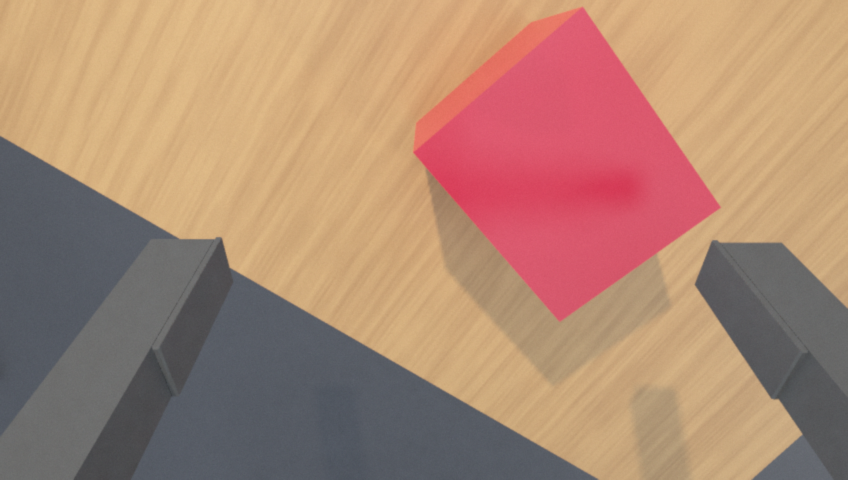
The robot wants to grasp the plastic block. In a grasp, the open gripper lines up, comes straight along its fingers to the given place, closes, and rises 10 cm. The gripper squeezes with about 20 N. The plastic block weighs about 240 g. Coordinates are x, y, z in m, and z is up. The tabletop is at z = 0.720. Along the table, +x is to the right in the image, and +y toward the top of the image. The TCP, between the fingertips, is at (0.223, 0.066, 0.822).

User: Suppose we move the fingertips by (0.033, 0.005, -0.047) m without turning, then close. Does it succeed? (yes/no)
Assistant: yes
